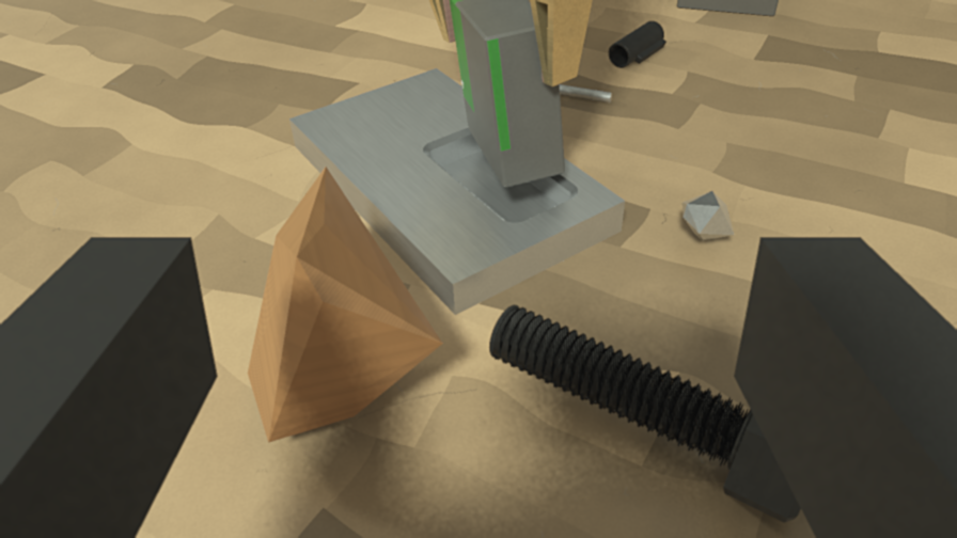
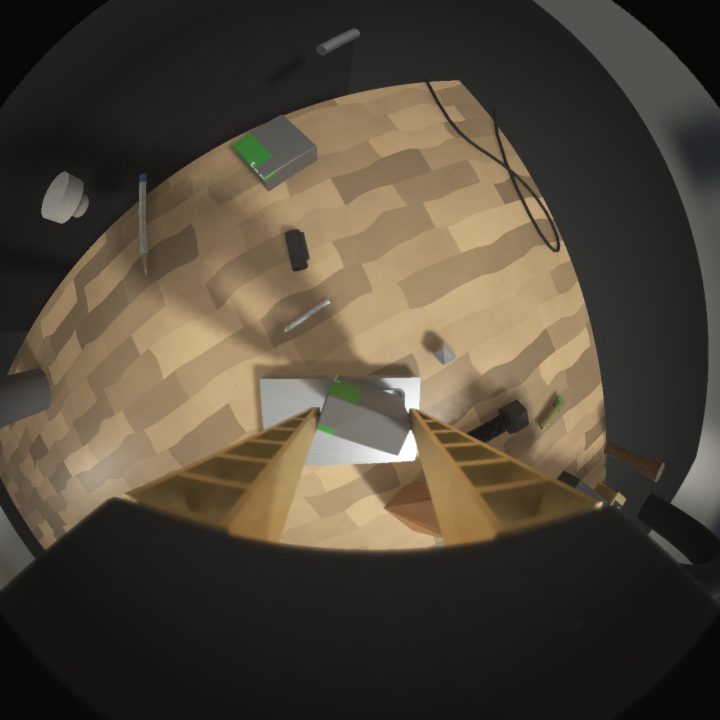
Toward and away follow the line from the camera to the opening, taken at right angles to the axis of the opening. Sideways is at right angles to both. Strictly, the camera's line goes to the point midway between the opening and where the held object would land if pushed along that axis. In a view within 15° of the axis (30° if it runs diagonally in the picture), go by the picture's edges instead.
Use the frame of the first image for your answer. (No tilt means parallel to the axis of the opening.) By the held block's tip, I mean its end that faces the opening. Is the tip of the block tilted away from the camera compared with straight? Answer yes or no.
no
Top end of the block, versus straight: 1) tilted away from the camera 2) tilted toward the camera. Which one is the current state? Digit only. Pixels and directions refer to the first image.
1
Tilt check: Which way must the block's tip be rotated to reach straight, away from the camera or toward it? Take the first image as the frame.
The tip must be rotated 5° away from the camera.
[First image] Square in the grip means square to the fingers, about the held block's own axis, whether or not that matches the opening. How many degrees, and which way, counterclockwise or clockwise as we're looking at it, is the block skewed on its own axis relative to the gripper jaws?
19 degrees clockwise
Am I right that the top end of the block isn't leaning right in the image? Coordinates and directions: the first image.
Yes
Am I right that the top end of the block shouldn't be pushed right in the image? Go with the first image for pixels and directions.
No
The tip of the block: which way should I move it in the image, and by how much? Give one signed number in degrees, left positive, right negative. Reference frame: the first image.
6°
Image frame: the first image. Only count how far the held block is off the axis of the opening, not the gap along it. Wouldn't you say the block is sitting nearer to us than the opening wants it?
No
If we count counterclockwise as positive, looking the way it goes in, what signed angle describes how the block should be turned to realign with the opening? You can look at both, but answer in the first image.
19°
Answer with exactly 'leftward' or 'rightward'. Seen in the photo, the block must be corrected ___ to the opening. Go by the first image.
leftward
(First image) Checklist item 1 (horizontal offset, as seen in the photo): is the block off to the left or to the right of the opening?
Right
